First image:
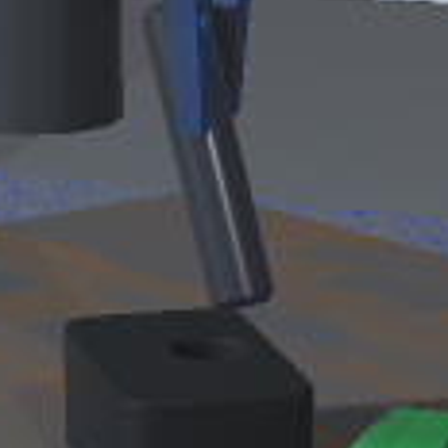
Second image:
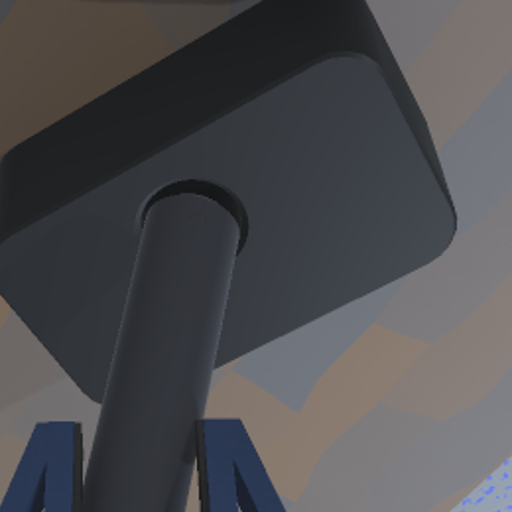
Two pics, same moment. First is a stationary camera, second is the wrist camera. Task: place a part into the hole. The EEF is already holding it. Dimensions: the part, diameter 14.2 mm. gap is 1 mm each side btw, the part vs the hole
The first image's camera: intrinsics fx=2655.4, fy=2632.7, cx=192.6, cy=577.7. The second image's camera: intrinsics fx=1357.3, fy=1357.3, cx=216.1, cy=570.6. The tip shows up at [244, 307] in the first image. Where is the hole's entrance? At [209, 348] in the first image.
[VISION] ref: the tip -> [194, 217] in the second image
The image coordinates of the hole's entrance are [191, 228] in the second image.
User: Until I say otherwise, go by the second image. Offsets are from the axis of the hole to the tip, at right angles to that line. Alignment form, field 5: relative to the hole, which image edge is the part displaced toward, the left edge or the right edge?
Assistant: Right edge
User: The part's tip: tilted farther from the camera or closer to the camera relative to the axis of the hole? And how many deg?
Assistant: closer, 17°
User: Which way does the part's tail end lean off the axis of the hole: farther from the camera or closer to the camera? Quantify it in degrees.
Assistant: farther, 17°
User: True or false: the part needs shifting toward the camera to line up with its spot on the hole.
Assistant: False
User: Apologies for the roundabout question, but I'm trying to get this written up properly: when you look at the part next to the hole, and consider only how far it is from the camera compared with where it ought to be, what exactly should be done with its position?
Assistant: Move it farther from the camera
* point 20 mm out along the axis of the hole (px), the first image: [208, 257]
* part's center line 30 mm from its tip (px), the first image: [211, 169]
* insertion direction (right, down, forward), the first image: [0.01, 0.94, 0.35]
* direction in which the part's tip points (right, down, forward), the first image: [0.24, 0.97, 0.06]
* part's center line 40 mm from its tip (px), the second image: [145, 445]
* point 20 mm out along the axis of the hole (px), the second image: [197, 302]
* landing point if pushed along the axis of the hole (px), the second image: [191, 183]
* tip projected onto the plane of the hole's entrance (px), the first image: [244, 351]
